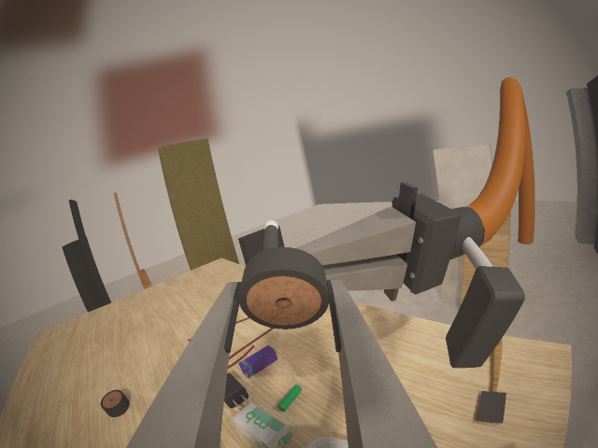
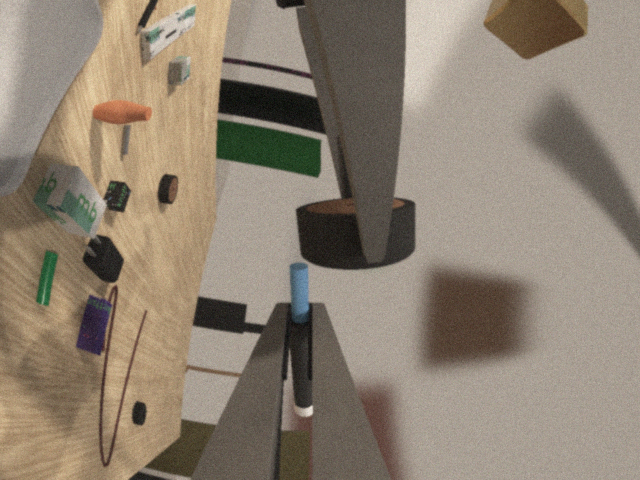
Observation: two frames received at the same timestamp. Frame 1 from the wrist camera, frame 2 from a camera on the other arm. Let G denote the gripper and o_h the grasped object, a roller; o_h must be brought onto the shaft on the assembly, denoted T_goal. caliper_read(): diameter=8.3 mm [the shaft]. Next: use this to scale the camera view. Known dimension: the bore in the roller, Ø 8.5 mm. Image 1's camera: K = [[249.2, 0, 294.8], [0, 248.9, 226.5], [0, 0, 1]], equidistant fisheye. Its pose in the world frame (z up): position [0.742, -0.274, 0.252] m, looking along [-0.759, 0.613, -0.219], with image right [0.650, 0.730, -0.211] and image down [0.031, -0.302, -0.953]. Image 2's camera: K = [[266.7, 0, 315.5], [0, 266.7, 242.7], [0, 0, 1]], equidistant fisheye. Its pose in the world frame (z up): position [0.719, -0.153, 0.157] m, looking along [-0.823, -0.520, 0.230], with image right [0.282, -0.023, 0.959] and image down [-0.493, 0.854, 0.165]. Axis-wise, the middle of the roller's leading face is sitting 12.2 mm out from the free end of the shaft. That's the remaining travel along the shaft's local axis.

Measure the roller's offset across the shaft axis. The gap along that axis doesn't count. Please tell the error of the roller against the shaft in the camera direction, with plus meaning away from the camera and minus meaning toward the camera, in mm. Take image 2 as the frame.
-9.1 mm
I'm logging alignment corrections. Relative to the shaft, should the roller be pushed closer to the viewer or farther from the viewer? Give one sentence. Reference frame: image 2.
It should be pushed farther from the viewer.
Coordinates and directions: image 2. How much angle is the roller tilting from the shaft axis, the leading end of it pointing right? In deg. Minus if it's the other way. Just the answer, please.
5.4
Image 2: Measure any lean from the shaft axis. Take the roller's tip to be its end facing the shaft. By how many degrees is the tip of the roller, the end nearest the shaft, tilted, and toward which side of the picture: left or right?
5.4° to the right
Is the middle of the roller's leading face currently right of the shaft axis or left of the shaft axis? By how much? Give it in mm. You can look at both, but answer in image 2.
24.5 mm right
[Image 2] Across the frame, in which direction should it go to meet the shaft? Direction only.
left
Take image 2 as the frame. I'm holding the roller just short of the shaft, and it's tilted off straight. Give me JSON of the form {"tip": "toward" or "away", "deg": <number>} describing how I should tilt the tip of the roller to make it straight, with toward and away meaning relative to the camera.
{"tip": "away", "deg": 3.4}
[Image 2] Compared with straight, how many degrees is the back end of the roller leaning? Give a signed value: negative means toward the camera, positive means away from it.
+3.4°
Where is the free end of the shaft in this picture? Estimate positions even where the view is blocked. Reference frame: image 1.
(270, 297)
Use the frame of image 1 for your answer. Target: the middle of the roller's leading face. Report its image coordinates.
(284, 279)
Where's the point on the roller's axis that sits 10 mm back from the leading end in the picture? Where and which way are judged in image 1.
(284, 292)
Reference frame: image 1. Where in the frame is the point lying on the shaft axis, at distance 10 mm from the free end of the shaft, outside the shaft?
(270, 308)
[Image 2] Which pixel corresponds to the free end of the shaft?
(298, 266)
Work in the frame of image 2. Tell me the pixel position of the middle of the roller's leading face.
(357, 248)
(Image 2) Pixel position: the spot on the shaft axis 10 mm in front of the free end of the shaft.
(298, 245)
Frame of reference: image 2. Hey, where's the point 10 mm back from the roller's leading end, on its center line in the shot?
(356, 223)
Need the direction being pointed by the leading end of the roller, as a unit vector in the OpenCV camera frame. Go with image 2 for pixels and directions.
[0.09, 0.96, 0.28]
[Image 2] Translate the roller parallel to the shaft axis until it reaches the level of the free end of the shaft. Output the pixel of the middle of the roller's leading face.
(356, 276)
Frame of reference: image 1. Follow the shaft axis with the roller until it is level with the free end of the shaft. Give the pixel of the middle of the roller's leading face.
(283, 266)
